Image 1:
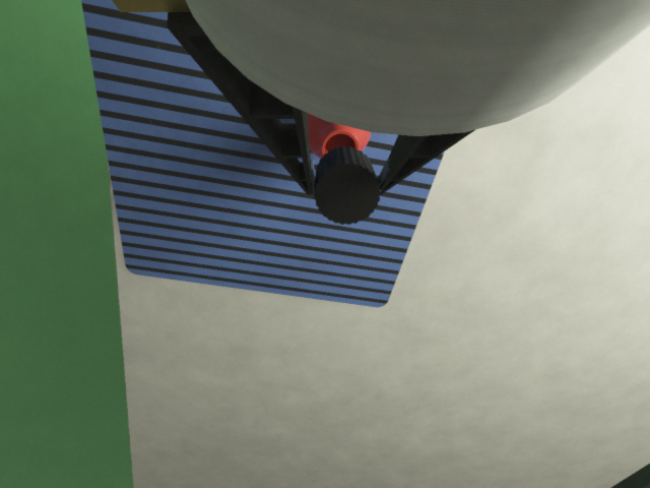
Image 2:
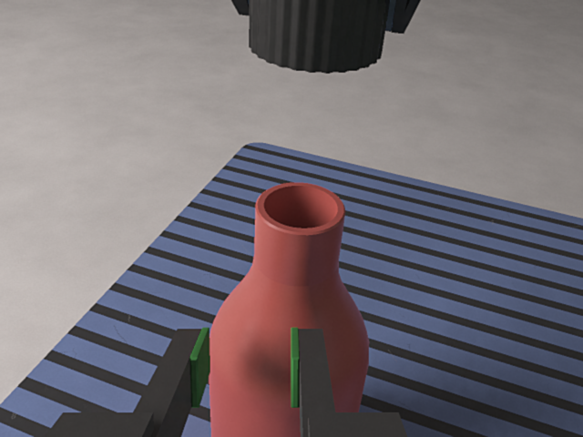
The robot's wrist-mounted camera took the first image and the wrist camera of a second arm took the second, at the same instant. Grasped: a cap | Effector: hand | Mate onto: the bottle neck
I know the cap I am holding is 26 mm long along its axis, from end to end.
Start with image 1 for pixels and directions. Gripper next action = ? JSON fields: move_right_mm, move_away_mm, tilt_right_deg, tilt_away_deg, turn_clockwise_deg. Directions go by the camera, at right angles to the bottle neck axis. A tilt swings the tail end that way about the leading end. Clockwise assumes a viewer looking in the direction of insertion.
{"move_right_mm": 0.3, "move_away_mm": -0.3, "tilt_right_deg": 0, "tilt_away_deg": 0, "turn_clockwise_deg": 0}

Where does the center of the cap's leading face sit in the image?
(344, 175)

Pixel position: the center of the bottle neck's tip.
(340, 149)

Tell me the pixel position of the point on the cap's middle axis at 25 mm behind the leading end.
(347, 194)

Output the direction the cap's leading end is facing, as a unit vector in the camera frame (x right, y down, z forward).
[0.00, -0.53, 0.85]

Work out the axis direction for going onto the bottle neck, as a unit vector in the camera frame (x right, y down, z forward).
[0.00, -0.53, 0.85]

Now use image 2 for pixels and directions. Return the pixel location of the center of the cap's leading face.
(315, 47)

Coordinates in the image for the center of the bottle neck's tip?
(300, 205)

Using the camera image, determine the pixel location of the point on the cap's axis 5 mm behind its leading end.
(317, 25)

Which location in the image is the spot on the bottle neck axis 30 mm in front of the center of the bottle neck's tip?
(309, 104)

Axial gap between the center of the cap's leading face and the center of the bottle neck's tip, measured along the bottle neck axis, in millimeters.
44.1 mm

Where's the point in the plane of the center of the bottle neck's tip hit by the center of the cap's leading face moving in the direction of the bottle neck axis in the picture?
(301, 205)

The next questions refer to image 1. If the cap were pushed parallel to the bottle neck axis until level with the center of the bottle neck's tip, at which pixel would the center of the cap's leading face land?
(340, 150)
